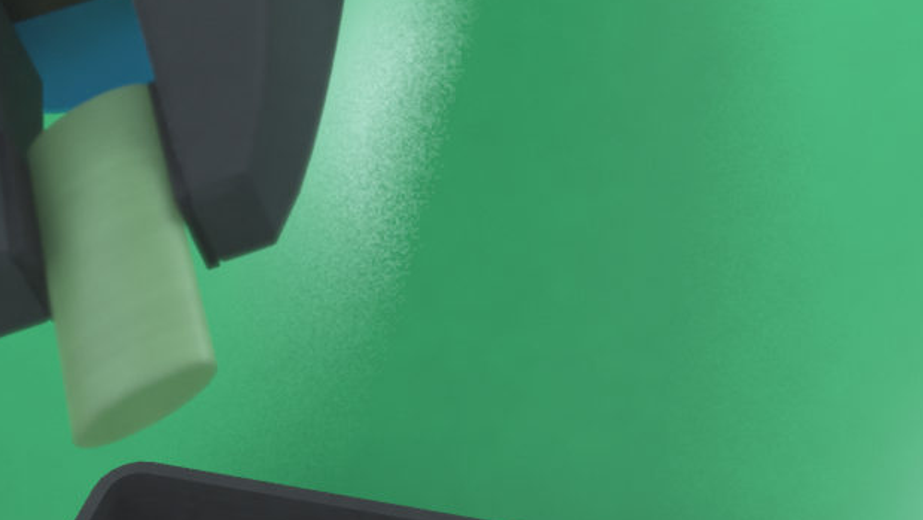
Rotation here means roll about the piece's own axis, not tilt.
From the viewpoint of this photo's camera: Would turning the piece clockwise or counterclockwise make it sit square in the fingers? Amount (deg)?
Clockwise, 17 degrees

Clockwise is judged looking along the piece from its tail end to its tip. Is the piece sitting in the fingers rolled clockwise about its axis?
Yes
